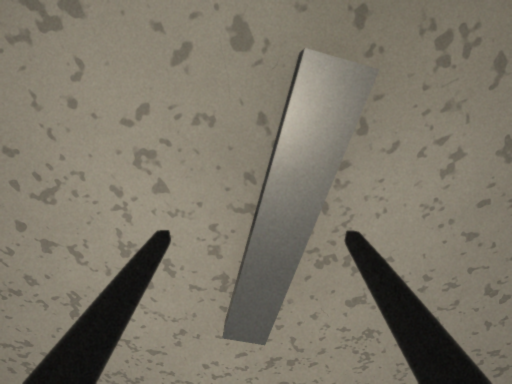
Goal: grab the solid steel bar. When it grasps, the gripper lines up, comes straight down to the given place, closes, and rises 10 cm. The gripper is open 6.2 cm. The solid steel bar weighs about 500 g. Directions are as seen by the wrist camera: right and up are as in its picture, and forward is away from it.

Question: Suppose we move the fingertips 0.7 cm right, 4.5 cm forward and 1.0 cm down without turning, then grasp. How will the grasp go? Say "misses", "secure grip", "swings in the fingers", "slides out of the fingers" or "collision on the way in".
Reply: secure grip
